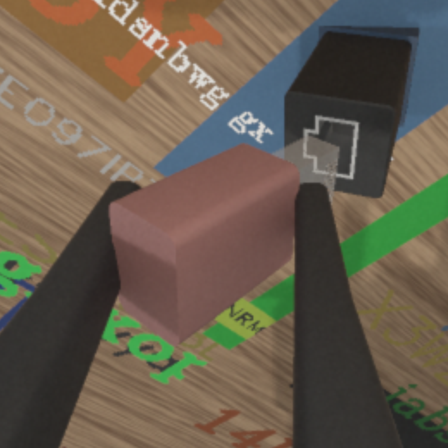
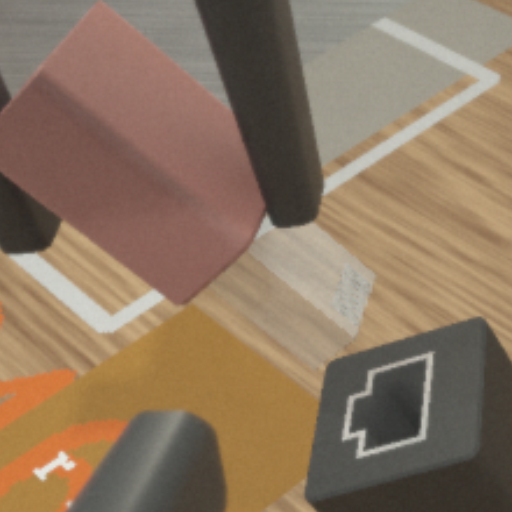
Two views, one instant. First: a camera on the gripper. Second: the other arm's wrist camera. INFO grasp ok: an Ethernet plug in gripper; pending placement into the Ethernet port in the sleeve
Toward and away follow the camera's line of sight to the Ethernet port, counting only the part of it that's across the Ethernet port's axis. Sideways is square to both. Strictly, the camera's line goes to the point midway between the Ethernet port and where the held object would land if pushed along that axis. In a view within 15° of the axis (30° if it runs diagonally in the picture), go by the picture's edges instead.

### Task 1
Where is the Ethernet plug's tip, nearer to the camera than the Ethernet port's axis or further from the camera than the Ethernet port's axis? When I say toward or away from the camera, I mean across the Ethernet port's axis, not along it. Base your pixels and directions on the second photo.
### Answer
Further
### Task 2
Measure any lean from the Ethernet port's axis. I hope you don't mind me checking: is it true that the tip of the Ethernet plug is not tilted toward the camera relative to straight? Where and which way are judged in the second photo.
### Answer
No
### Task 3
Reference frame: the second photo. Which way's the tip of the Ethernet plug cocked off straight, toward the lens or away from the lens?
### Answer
Toward
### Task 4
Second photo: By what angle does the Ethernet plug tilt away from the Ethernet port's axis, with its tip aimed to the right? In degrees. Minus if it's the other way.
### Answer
14
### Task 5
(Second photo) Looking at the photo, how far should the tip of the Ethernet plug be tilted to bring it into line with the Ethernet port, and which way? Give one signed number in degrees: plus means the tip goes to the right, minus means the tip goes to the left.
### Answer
-14°
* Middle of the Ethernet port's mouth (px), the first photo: (334, 148)
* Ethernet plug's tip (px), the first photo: (320, 170)
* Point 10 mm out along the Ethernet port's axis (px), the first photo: (323, 177)
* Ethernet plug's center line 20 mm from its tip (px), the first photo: (246, 214)
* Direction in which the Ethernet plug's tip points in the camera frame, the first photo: [0.60, -0.34, 0.72]
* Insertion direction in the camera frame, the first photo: [0.27, -0.56, 0.78]
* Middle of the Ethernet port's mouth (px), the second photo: (396, 404)
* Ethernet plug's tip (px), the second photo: (347, 322)
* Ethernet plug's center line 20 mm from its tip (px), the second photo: (198, 201)
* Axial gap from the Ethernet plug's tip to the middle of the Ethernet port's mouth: 11 mm
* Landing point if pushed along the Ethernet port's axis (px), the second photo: (395, 389)
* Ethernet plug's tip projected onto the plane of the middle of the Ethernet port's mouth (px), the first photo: (334, 137)
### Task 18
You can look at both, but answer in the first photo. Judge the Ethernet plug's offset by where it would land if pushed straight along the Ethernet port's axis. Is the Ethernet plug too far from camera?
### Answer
No
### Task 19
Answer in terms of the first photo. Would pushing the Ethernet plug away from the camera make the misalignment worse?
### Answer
No
